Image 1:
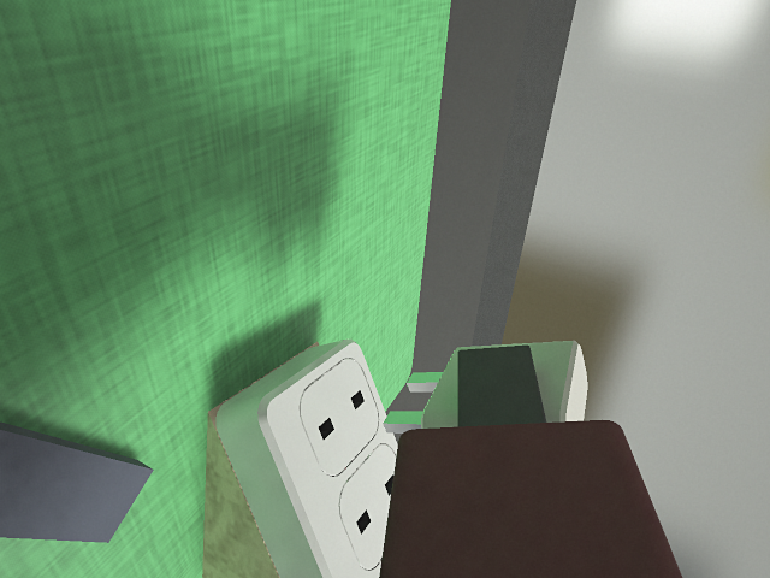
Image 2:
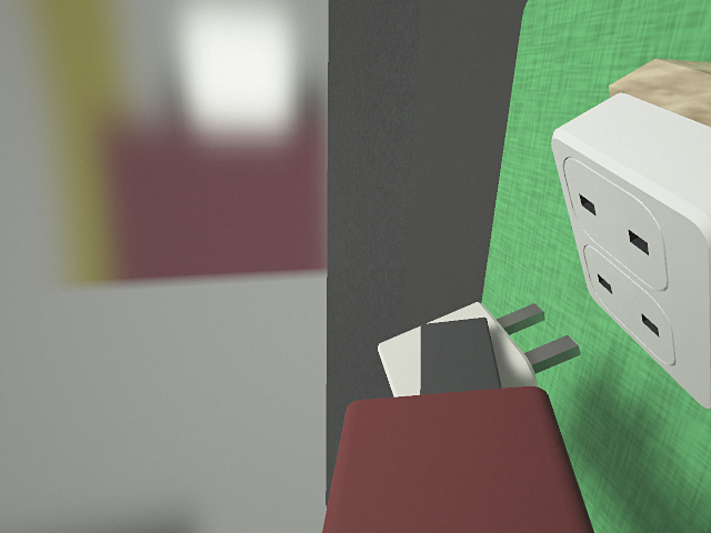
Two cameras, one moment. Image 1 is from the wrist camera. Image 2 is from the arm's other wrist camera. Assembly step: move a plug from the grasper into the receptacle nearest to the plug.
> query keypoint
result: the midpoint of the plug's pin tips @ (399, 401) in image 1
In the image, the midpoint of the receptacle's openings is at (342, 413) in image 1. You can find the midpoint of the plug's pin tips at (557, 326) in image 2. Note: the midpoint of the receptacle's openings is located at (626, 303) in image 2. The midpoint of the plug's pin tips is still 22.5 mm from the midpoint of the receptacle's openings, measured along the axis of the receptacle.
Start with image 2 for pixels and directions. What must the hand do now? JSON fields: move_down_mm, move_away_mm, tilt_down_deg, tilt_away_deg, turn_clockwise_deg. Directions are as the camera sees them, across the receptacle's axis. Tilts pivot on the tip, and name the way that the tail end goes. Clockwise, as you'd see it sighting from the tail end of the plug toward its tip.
{"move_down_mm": 3.8, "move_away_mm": -2.3, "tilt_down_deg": 5, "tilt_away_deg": 6, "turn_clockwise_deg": 12}
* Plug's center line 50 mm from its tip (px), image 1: (542, 400)
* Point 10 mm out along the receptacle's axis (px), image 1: (364, 410)
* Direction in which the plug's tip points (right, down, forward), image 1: [-0.86, 0.11, 0.49]
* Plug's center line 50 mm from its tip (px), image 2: (423, 383)
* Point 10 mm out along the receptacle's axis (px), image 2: (598, 317)
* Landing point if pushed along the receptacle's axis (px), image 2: (617, 294)
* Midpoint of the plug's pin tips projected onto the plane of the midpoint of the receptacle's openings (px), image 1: (349, 408)
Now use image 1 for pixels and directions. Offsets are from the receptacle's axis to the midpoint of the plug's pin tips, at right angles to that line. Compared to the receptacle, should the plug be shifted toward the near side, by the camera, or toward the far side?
Toward the near side, 4.2 mm.
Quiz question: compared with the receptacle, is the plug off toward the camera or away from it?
Away from it
